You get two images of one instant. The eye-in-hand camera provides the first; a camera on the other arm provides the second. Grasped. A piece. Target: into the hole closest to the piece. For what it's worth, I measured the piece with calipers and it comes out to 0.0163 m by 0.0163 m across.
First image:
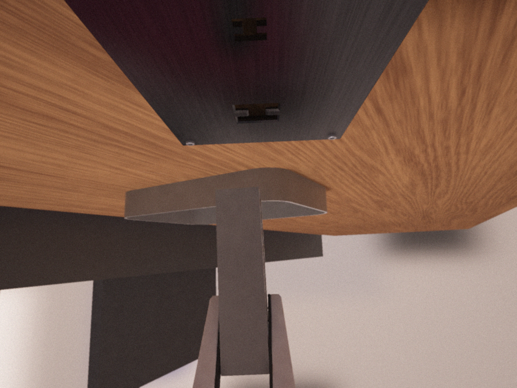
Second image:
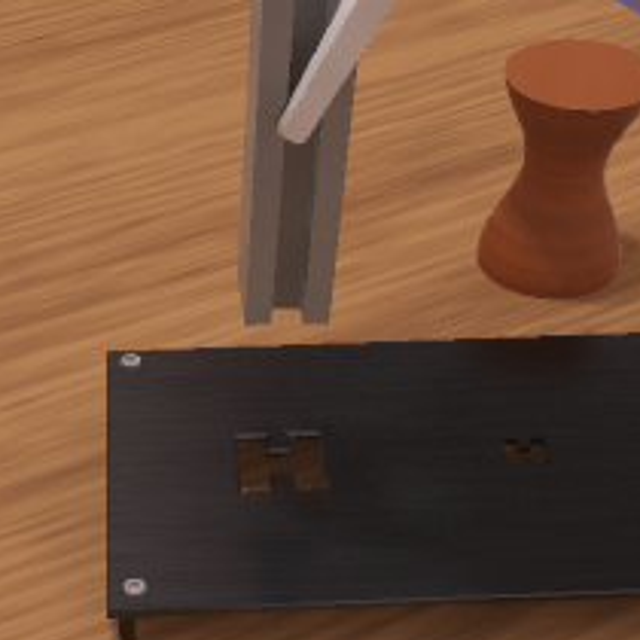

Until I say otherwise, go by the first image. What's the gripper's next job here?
Tilt the piece's back end 2° further from the camera, pivoting on its tip. Move the piece 8 mm to the right. Then push it straight in.
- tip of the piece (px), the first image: [239, 192]
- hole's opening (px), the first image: [257, 113]
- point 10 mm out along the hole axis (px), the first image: [257, 136]
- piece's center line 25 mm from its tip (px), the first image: [242, 256]
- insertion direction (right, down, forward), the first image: [-0.03, -0.98, 0.17]
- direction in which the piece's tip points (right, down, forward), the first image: [-0.06, -0.98, 0.21]
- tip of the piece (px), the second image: [282, 299]
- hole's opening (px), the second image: [280, 460]
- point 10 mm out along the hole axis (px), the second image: [281, 421]
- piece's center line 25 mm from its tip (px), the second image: [291, 181]
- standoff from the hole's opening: 33 mm
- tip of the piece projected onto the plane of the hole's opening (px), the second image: [278, 435]
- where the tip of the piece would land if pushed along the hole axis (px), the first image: [237, 114]

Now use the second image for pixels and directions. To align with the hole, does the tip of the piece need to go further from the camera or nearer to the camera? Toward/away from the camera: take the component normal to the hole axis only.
nearer

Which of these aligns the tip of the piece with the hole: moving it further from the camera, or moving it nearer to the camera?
nearer

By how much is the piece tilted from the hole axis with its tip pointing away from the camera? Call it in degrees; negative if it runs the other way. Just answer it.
1
